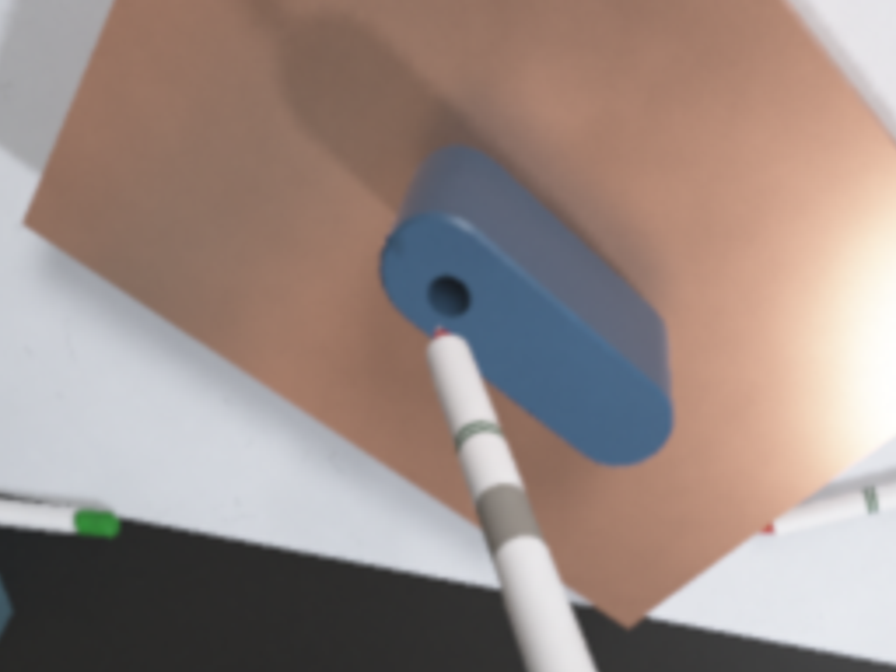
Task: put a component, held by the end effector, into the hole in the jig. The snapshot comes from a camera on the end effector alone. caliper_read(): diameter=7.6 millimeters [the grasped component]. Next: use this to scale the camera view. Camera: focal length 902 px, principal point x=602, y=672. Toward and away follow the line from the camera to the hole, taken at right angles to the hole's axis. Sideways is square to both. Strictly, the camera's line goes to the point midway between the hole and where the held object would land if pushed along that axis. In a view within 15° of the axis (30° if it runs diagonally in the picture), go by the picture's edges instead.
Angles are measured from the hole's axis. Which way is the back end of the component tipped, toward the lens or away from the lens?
Toward the lens
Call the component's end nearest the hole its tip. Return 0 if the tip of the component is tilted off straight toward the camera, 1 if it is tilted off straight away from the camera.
1
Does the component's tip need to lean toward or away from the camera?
It needs to lean toward the camera.
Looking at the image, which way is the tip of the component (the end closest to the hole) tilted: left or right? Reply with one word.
left
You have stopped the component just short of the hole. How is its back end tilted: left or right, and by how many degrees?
Right, 16°
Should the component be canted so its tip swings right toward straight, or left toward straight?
Right
